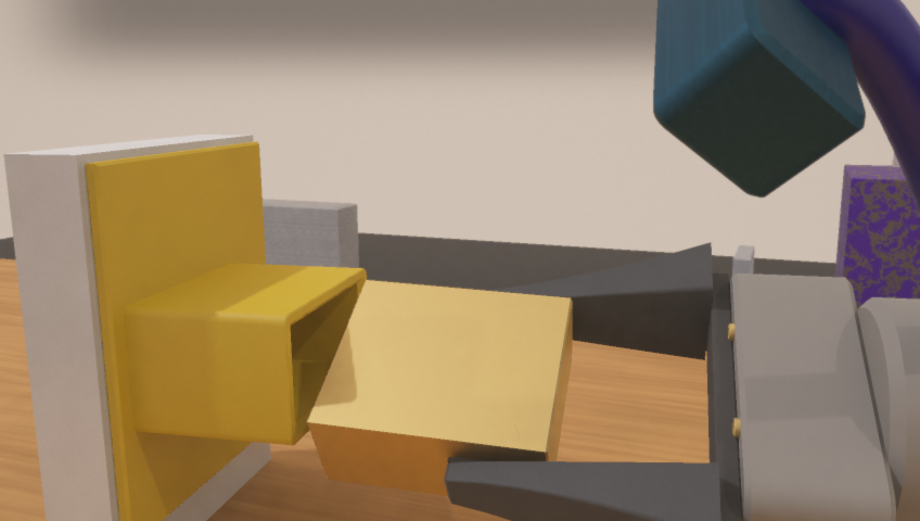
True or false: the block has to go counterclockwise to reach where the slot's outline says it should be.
False.

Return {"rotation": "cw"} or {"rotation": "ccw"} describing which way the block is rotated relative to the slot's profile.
{"rotation": "ccw"}

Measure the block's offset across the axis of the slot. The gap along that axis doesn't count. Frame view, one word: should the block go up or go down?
up

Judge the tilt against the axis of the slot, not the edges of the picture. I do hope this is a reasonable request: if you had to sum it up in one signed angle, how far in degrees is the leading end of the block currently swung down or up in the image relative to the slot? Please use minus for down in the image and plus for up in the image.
+2°

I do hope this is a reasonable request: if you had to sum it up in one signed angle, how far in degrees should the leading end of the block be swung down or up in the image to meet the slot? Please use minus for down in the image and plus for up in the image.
-2°

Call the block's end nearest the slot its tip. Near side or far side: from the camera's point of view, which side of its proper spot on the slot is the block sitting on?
Near side

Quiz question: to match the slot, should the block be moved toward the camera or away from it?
Away from it
